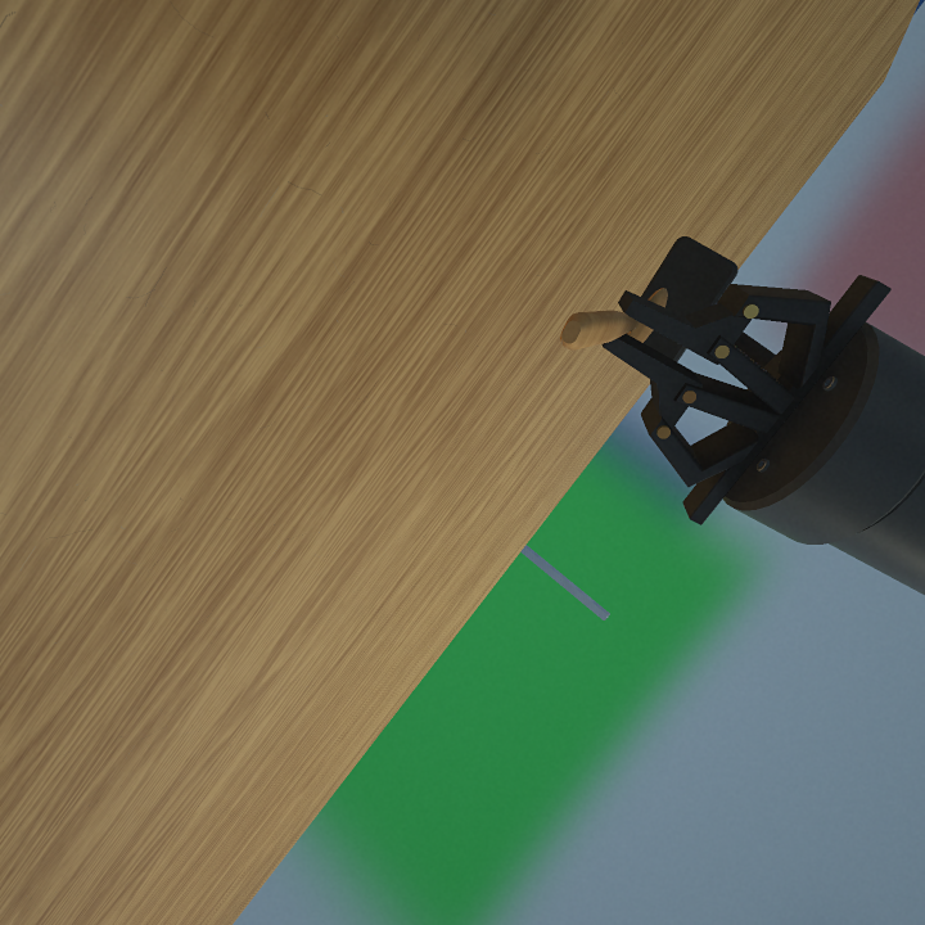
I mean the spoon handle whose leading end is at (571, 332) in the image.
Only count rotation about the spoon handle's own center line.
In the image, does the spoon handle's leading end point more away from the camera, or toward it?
Toward
